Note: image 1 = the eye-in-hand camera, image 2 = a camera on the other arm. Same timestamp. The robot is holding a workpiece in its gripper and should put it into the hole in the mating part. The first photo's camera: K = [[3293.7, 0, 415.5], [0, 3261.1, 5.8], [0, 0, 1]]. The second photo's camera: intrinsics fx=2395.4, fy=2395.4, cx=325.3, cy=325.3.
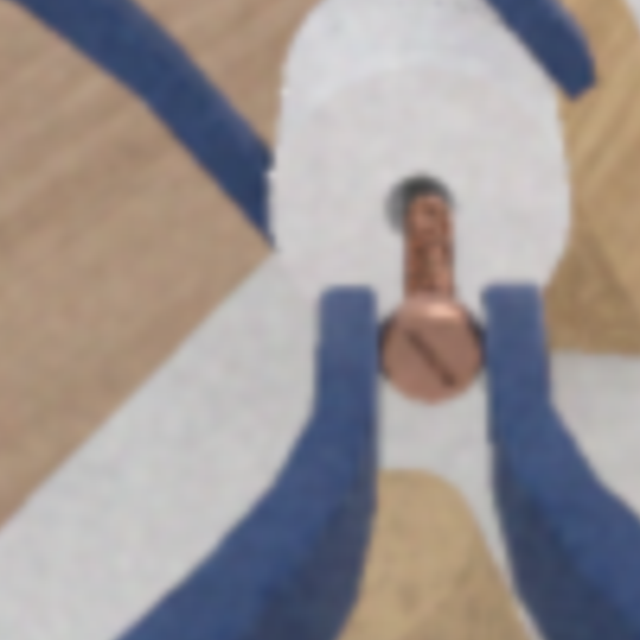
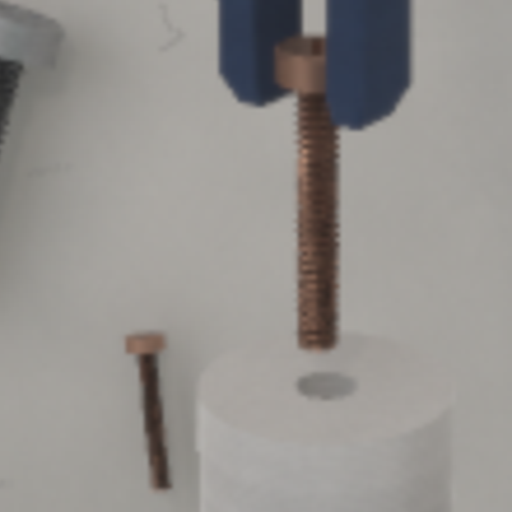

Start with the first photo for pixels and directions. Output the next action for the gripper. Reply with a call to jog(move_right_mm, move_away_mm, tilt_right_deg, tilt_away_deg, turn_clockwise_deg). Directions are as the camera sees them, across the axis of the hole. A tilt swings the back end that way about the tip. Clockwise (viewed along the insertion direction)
jog(-0.5, 0.4, 0, 0, 0)
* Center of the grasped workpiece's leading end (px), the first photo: (428,220)
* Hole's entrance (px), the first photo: (420,208)
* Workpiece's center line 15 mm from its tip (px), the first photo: (430,311)
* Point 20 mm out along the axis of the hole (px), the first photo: (422,329)
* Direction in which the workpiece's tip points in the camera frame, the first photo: [0.00, -0.28, 0.96]
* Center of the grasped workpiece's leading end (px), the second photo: (317,344)
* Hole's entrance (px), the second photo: (326,385)
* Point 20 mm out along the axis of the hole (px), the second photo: (326,117)
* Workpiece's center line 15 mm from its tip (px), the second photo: (317,143)
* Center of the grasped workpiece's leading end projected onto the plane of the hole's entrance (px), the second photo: (317,385)
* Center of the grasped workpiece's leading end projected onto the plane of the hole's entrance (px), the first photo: (428,202)
